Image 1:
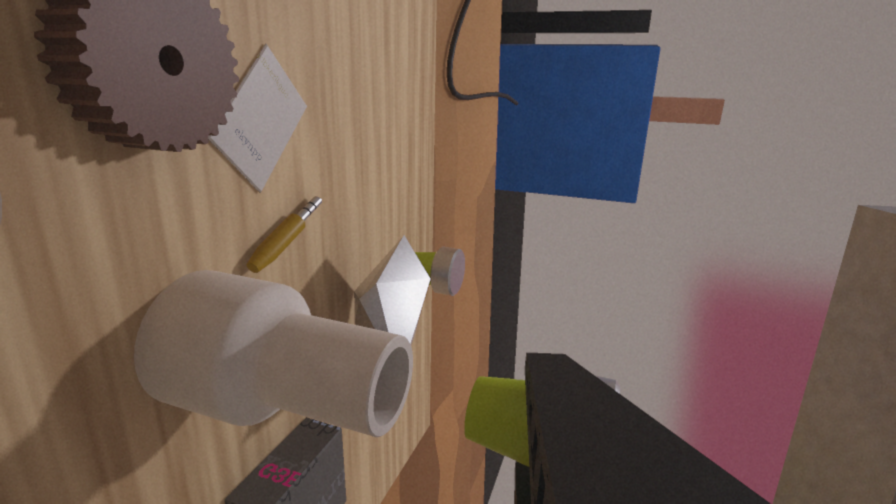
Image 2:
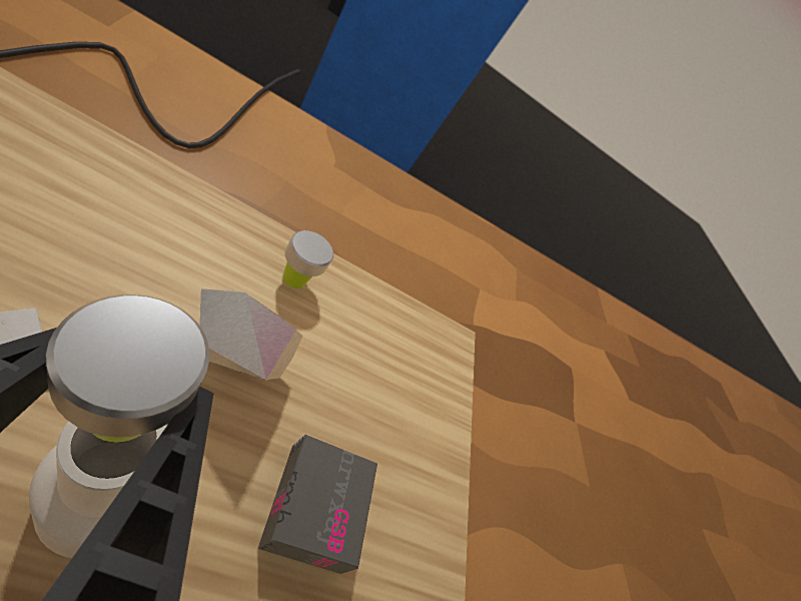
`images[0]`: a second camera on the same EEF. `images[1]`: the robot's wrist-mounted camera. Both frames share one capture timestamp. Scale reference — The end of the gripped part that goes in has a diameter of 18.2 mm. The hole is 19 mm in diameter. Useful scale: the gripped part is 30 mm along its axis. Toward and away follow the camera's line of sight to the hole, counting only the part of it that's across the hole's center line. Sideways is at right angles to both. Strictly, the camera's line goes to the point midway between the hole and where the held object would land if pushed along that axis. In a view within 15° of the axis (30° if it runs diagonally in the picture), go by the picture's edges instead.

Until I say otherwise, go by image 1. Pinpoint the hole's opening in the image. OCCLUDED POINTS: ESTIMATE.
[392, 385]

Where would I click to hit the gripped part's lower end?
[474, 407]

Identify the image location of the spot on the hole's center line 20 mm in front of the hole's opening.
[470, 405]

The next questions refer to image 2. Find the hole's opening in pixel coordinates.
[115, 440]

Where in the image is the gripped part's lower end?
[122, 411]

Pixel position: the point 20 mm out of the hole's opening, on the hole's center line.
[122, 412]

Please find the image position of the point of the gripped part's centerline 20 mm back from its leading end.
[130, 373]

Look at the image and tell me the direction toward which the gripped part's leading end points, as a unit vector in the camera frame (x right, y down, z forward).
[-0.51, 0.54, 0.66]

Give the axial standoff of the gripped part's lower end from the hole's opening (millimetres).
21.0 mm

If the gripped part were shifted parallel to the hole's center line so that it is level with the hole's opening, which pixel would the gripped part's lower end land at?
[115, 441]

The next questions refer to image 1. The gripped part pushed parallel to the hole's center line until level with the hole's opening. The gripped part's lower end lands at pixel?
[392, 386]
